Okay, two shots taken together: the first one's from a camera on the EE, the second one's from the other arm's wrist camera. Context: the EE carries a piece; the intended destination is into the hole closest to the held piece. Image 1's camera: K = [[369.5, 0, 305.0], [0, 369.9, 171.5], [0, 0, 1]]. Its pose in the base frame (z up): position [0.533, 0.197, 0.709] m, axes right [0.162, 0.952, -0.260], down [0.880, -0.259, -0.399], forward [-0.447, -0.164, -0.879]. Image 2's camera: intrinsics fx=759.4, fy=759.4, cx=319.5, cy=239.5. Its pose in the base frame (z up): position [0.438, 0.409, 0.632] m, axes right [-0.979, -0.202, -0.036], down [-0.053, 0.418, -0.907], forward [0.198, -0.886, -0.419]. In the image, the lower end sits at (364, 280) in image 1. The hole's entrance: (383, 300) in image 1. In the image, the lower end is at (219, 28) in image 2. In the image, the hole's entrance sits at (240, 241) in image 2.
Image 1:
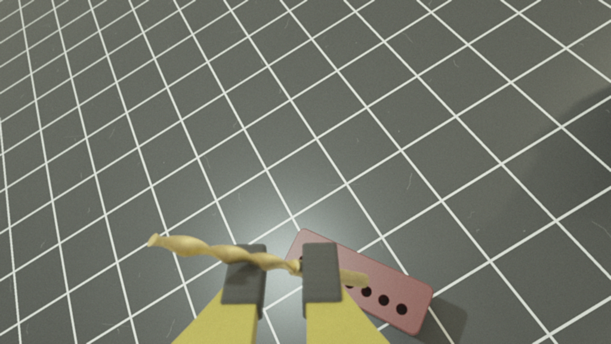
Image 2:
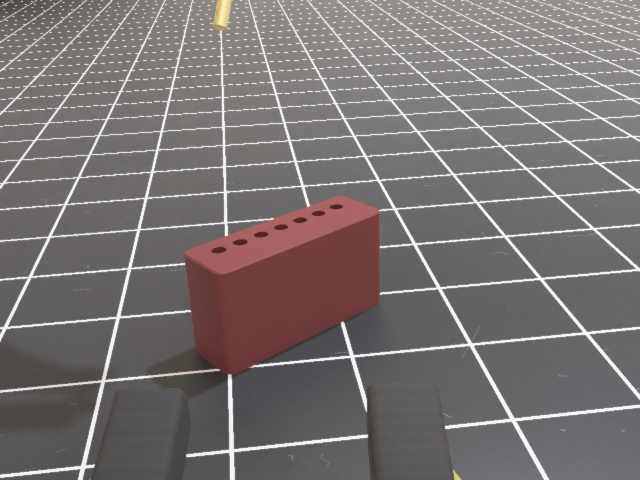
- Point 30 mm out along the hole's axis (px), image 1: (378, 292)
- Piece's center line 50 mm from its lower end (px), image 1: (218, 252)
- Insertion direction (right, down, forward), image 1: [0.26, 0.40, 0.88]
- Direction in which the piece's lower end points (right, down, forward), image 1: [0.72, 0.30, 0.63]
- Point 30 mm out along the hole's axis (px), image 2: (232, 157)
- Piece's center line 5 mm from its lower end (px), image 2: (222, 12)
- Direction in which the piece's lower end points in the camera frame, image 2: [-0.17, 0.98, -0.06]
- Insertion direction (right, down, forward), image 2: [0.04, 0.91, 0.42]
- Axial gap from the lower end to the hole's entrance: 70.1 mm
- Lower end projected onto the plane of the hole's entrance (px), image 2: (238, 240)
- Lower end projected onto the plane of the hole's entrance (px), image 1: (382, 302)
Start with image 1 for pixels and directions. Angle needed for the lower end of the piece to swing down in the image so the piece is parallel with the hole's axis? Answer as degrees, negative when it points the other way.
-0.9
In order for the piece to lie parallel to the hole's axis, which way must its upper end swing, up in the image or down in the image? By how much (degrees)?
Down, 0.9°
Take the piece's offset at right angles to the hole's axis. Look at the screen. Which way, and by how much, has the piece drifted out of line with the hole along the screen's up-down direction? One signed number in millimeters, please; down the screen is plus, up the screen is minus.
+0.9 mm
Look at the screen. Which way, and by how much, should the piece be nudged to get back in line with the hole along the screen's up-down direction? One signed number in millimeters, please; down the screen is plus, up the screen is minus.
-0.9 mm
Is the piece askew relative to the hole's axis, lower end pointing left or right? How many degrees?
Right, 30.6°
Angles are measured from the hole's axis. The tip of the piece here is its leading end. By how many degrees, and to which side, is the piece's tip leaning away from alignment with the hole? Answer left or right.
30.6 degrees, right
